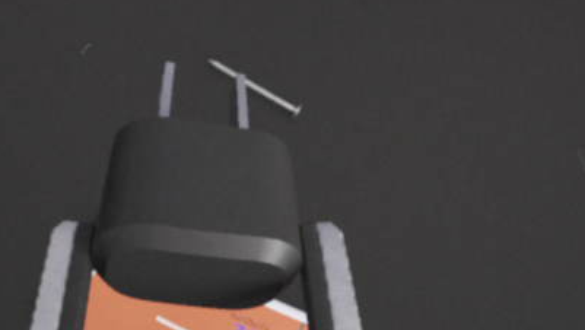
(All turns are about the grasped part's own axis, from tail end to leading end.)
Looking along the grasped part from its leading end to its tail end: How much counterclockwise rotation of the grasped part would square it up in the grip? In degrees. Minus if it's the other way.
-11
